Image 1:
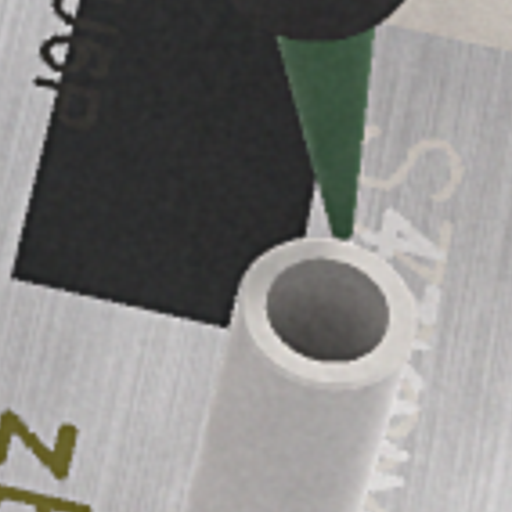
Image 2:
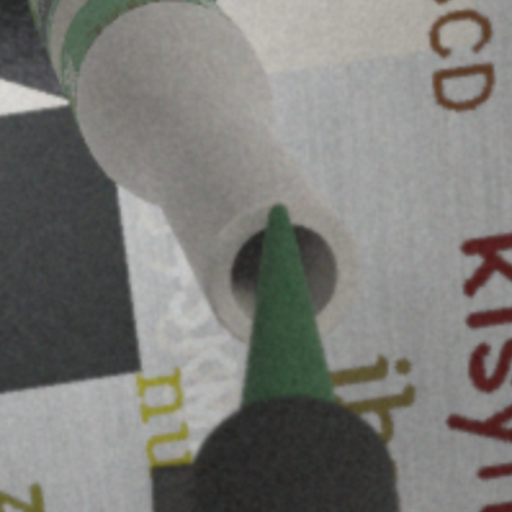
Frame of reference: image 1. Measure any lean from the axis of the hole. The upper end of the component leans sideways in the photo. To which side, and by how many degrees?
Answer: Left, 8.7°
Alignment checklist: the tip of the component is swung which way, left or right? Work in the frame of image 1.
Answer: right
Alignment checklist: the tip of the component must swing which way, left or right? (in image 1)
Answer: left
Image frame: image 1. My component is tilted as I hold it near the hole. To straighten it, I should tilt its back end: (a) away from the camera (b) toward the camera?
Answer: a
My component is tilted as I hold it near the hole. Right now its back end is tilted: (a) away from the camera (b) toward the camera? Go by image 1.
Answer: b
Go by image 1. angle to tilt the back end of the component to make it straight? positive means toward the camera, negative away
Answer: -10.5°
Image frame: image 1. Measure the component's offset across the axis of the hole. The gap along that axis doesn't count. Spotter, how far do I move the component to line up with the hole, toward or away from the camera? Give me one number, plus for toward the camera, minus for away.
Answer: +6.0 mm
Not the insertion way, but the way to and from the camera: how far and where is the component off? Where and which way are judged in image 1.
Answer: 6.0 mm too far from the camera
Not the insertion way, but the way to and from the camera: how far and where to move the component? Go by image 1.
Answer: 6.0 mm closer to the camera
